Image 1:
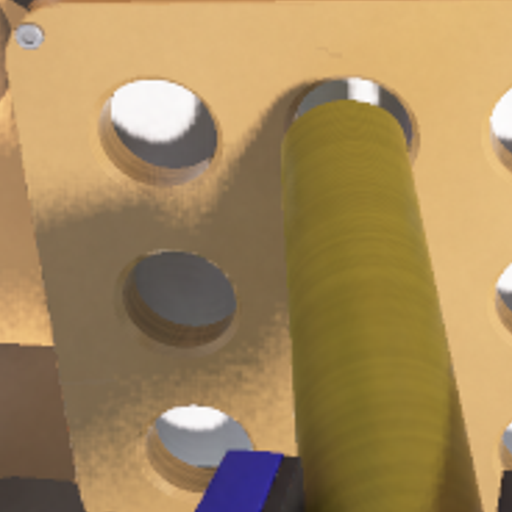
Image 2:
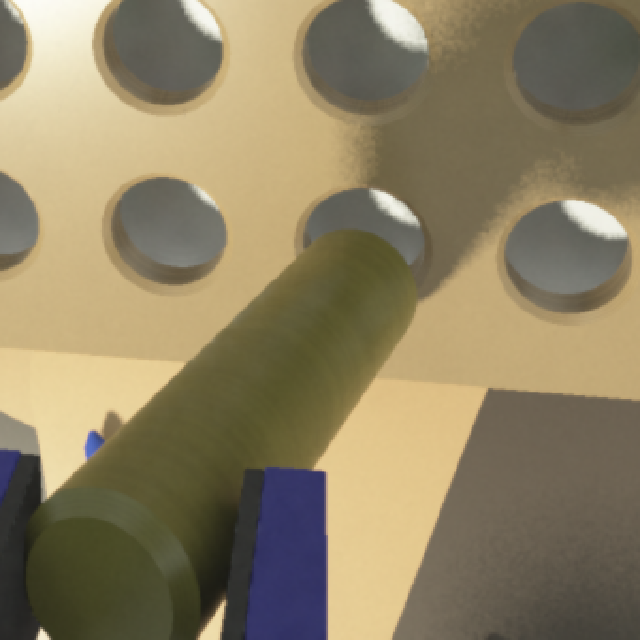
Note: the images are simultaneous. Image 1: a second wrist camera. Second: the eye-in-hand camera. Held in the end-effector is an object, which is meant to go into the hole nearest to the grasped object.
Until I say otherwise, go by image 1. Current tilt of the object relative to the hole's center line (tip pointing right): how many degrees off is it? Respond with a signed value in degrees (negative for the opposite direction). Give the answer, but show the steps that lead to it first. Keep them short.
Tip at (343, 145)
50 mm back along its center line: (372, 370)
If it were straight, that would be at (281, 332)
The difference has a component of 99.3 px right
At about 7.92 px/mm, that's 99.3 / 7.92 = 12.5 mm
Its rear end leans asin(12.5 / 50) = 14° that way, so its tip points left
Answer: -14
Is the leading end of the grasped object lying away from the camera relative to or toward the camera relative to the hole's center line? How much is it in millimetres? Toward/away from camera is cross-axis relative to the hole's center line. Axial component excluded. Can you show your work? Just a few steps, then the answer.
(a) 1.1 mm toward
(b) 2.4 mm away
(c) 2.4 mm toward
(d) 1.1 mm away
Image 1: tip at (343, 145), hole at (351, 136)
Image 2: tip at (359, 285), hole at (362, 248)
Let g be the gap along the axis, d the offset away from image 1's camera, and s the offset to the right in image 1
s ≈ -0.9 mm
In image 1 it looks 1.7 mm out along the axis: 0.48 g + 0.88 d = 1.7
In image 2 it looks 6.0 mm out along the axis: 0.47 g - 0.86 d - 0.19 s = 6.0
Solving: g = 8.0 mm, d = -2.4 mm
Answer: c
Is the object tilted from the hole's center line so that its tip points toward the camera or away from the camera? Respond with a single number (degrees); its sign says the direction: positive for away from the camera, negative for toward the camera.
-3
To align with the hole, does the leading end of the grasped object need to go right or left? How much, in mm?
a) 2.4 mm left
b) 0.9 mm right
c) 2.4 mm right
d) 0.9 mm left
b
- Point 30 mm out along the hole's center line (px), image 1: (321, 231)
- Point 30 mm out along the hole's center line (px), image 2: (347, 346)
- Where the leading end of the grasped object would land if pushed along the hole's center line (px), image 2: (362, 262)
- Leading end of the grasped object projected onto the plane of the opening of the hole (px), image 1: (350, 123)
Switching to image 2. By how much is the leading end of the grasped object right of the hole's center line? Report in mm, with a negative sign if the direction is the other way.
0.4
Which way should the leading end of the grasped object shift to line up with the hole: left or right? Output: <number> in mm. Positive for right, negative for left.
-0.4
